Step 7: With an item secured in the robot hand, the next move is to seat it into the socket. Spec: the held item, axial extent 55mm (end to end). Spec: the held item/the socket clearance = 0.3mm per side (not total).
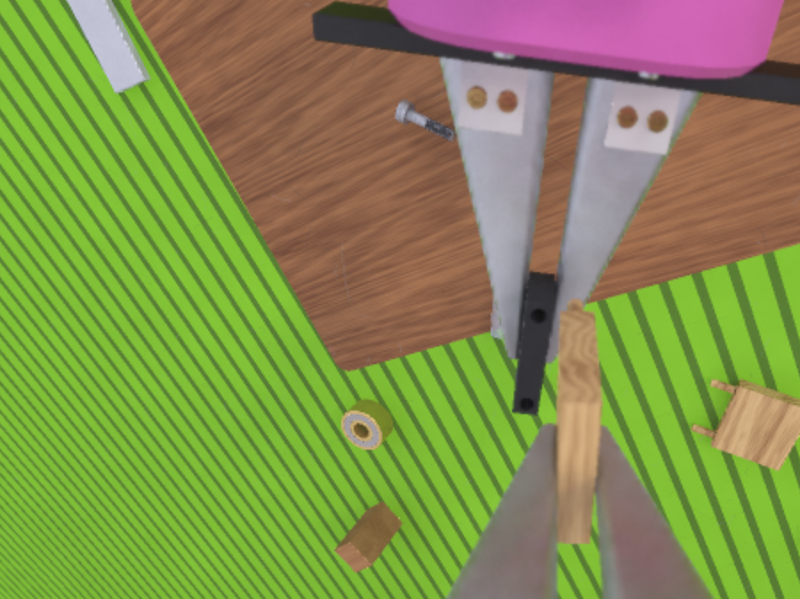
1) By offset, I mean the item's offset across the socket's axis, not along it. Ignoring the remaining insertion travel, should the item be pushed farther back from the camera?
Yes.
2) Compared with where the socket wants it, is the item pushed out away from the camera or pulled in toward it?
Pulled in
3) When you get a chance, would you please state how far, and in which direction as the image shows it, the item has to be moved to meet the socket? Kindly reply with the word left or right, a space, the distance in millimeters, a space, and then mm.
left 12.4 mm
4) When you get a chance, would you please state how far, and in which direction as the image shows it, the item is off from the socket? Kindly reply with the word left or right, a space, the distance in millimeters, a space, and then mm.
right 12.4 mm
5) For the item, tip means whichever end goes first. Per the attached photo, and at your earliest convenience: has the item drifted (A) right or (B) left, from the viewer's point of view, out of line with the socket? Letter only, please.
A
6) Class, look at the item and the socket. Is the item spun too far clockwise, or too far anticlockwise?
anticlockwise
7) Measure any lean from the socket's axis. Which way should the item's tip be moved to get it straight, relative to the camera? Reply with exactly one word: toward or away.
away
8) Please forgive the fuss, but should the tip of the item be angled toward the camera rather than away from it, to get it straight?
No
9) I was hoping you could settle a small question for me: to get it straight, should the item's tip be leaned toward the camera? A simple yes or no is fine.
No
